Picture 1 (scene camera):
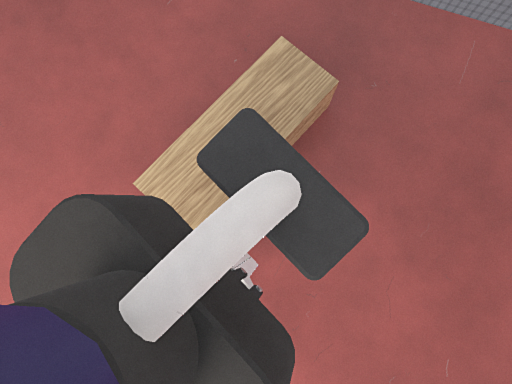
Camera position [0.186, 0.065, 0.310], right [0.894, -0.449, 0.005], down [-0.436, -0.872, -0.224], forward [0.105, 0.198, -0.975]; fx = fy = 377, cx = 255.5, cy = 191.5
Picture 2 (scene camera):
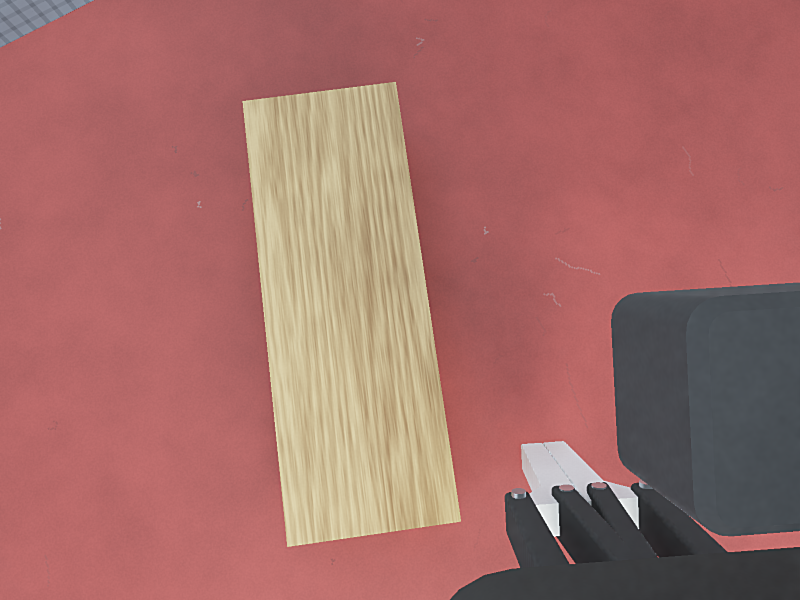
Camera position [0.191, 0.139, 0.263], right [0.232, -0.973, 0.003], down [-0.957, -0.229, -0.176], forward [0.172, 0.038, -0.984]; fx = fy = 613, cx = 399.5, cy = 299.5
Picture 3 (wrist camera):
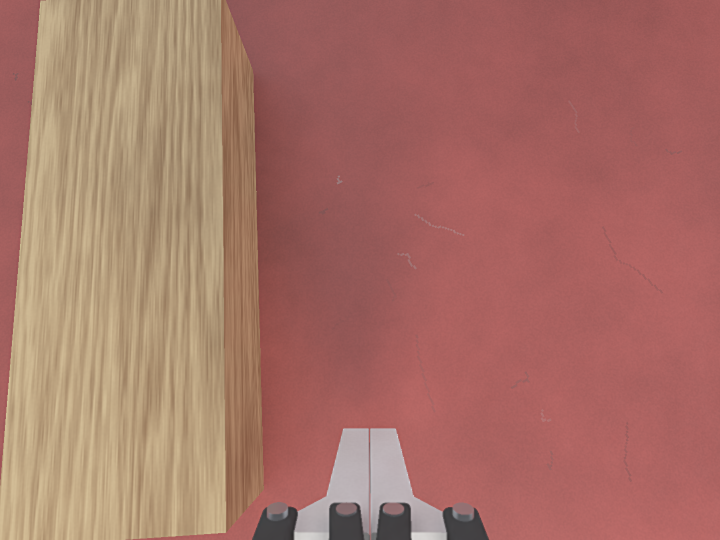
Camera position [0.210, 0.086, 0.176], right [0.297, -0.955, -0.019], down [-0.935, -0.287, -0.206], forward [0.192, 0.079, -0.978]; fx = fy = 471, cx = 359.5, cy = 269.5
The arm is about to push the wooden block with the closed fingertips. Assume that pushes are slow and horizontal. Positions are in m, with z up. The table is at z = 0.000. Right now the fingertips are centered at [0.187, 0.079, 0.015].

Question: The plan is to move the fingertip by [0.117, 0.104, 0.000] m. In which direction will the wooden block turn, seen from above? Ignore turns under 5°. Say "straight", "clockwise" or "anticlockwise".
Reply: anticlockwise

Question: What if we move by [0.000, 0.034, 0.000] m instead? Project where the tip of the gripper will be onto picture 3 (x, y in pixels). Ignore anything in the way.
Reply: [270, 411]

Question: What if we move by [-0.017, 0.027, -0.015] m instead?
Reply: [281, 461]

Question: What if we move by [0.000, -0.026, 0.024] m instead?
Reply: [461, 488]
